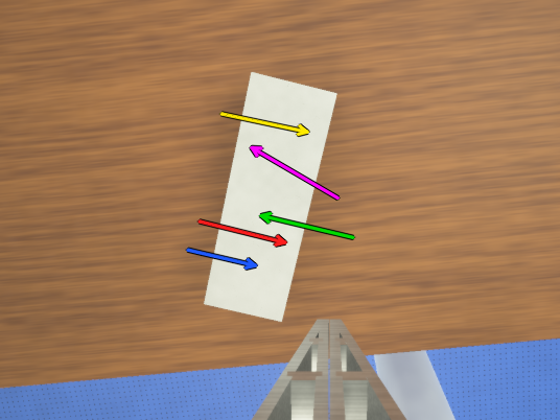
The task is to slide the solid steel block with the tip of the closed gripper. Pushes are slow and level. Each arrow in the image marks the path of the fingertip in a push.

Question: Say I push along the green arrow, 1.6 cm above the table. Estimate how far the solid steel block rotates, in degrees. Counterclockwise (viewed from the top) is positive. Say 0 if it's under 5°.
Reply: -30
